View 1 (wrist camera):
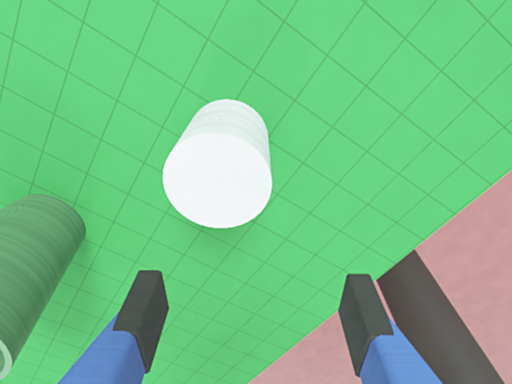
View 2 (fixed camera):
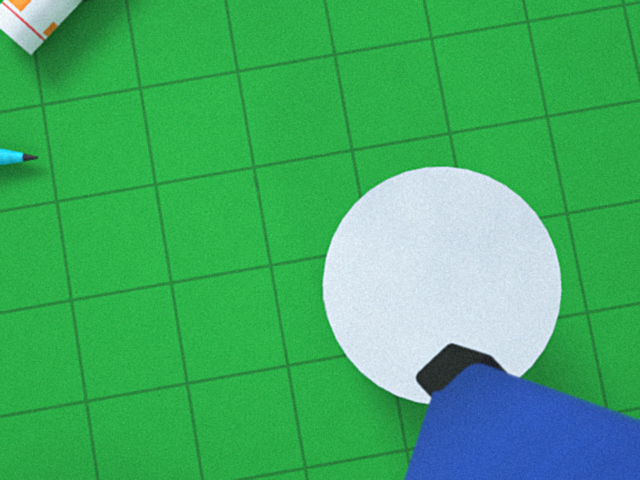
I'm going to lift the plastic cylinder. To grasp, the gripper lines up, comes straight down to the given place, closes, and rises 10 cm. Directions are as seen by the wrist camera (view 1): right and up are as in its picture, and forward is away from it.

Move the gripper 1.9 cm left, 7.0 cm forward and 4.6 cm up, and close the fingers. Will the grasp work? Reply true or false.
true

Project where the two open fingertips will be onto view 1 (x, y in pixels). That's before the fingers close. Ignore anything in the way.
(169, 174) and (276, 176)

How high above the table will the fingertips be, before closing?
3.7 cm

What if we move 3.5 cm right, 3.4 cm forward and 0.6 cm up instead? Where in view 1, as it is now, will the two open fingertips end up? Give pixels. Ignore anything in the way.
(261, 254) and (394, 256)

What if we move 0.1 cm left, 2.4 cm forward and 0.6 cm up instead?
(179, 258) and (323, 261)

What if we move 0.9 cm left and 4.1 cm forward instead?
(173, 263) and (300, 265)

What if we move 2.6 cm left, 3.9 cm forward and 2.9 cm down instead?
(137, 323) and (265, 325)

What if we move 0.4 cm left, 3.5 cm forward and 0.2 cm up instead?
(180, 262) and (312, 264)

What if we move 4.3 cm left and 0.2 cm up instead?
(47, 283) and (222, 286)

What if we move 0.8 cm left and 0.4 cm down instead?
(143, 299) and (319, 302)
